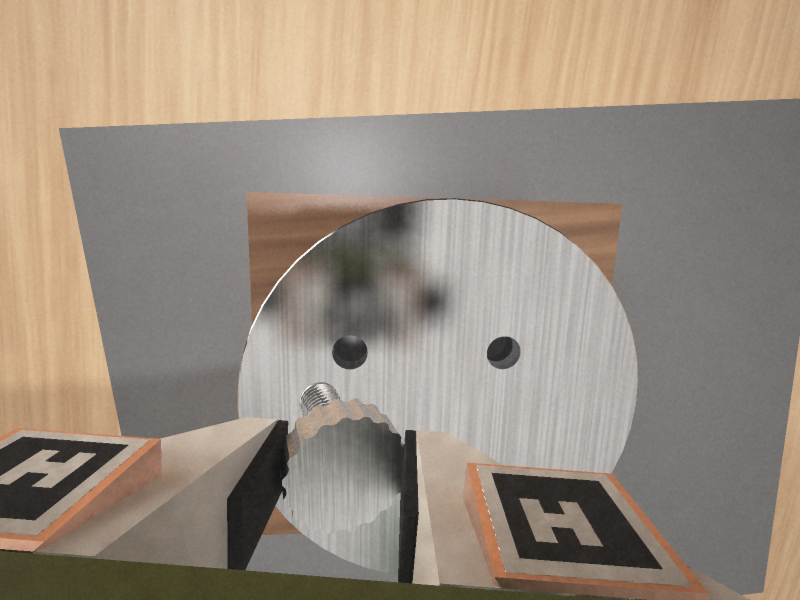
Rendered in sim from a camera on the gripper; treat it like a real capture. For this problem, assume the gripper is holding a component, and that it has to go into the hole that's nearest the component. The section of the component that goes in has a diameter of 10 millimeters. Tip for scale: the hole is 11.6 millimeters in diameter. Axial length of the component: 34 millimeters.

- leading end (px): (318,398)
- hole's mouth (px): (350,352)
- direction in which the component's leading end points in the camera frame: [-0.35, -0.21, 0.91]
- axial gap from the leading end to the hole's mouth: 28.9 mm
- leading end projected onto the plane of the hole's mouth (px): (328,361)
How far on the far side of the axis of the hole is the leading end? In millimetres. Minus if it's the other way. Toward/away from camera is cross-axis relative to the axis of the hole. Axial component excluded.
4.2
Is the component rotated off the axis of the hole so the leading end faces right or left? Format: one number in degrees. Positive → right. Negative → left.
-15.9
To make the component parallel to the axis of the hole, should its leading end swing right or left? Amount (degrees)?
15.9° right
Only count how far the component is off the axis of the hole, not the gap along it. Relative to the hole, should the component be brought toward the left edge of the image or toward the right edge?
It should be brought toward the right edge.
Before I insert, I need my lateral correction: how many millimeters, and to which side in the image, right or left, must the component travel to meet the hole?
6.2 mm, right
